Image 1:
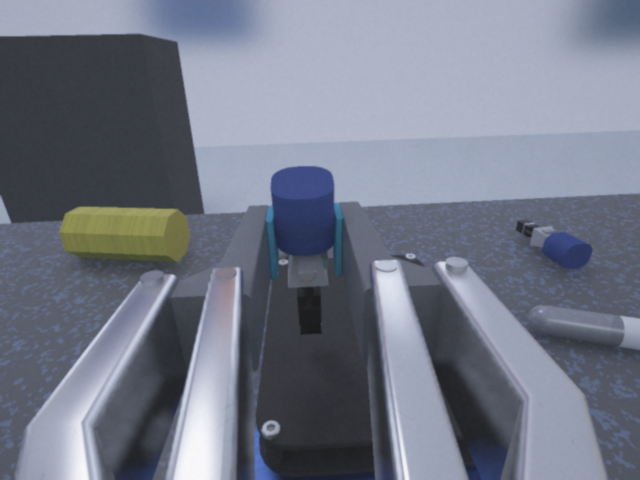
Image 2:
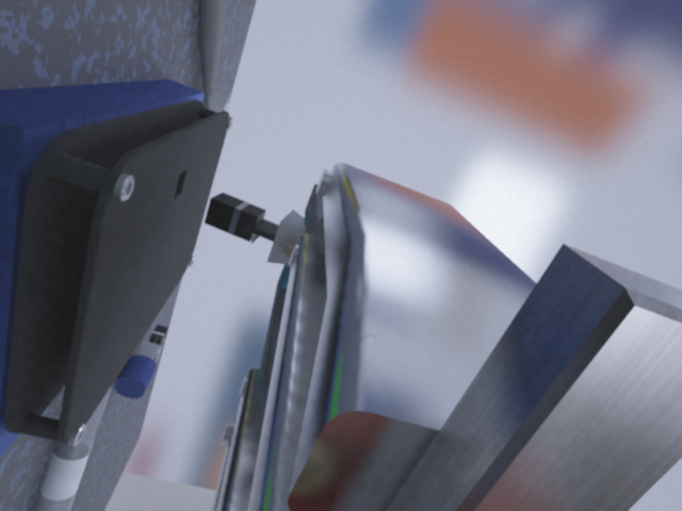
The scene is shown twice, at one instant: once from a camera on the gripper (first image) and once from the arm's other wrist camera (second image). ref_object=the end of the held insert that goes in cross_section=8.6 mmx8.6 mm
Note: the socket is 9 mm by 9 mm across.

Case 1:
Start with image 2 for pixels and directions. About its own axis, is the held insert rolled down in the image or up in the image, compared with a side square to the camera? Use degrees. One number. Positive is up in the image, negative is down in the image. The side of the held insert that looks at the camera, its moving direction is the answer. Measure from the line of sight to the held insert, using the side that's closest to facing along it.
-22.2
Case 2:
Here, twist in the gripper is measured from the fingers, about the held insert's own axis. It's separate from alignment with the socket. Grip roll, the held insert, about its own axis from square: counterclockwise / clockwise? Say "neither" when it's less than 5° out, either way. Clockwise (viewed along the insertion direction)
neither
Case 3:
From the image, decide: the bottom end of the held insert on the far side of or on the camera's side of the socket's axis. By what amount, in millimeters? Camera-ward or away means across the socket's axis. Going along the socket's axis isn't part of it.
Camera's side, 9.6 mm
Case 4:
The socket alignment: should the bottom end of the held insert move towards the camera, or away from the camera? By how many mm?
Away, 9.6 mm
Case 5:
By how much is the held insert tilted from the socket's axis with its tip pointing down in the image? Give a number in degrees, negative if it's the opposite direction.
-3.3
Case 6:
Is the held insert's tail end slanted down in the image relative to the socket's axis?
Yes
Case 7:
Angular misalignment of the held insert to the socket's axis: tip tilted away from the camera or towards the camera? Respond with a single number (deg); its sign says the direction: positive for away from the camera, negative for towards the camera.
11.0
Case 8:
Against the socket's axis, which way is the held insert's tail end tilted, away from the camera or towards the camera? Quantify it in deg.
Towards, 11.0°
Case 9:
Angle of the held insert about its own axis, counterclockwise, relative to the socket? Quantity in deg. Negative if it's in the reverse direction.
0.0
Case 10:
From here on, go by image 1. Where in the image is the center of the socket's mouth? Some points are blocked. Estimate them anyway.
[310, 327]
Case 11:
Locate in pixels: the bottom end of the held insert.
[310, 316]
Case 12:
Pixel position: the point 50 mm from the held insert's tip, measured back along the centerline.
[303, 206]
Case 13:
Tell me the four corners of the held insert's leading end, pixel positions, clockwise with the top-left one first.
[299, 309], [319, 308], [321, 323], [299, 324]
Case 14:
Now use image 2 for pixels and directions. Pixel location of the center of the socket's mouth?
[180, 184]
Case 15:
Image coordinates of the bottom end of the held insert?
[213, 207]
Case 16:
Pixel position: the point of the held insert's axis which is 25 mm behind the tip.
[287, 237]
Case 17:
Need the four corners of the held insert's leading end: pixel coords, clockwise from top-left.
[210, 198], [221, 192], [215, 215], [204, 222]
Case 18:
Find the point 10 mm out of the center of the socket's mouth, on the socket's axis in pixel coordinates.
[210, 195]
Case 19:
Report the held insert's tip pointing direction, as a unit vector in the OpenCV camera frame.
[-0.92, -0.38, -0.01]
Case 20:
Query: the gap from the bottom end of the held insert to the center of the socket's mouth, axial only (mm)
13.1 mm
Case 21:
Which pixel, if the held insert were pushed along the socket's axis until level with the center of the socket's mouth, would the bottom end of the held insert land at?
[170, 192]
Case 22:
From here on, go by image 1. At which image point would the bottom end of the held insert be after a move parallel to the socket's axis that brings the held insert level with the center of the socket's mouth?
[311, 343]
